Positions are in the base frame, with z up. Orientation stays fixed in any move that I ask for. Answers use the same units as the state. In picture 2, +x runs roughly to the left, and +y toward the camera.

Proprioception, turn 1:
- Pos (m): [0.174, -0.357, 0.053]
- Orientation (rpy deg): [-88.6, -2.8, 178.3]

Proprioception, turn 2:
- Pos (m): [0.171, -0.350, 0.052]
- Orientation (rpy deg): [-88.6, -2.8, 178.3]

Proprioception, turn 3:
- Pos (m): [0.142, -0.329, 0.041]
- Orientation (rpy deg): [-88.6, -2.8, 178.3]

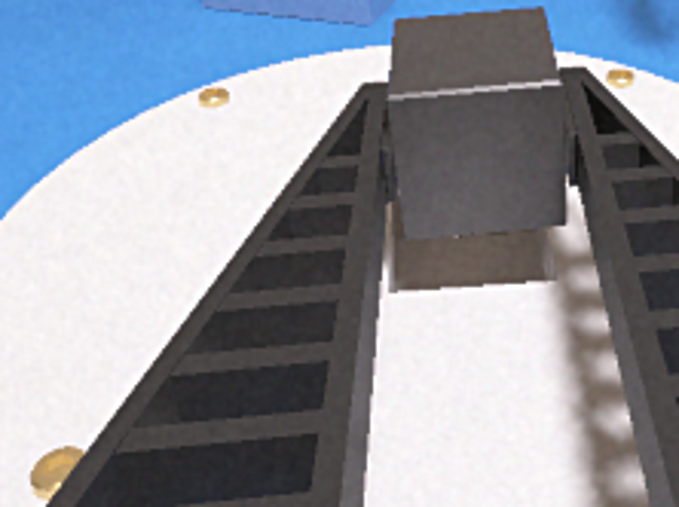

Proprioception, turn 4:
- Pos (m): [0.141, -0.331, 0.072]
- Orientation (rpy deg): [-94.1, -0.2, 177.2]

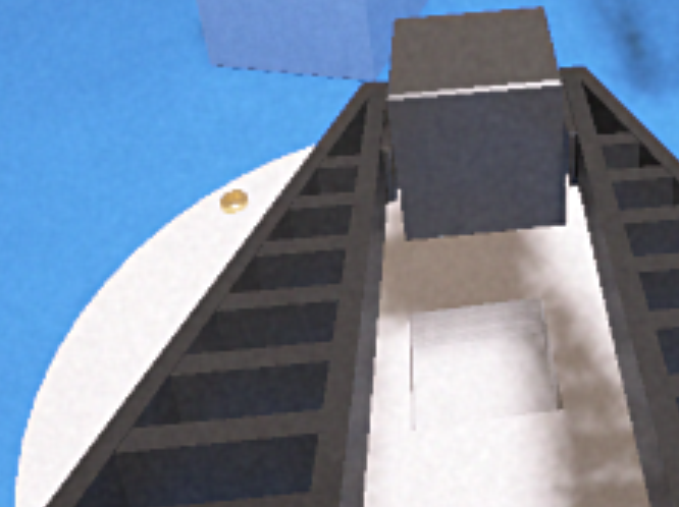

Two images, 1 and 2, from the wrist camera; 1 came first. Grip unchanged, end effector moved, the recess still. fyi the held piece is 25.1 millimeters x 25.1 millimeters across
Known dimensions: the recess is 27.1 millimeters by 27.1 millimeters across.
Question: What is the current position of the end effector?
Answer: [0.141, -0.331, 0.072]

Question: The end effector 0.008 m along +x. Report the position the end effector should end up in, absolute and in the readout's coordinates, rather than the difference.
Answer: [0.149, -0.331, 0.072]
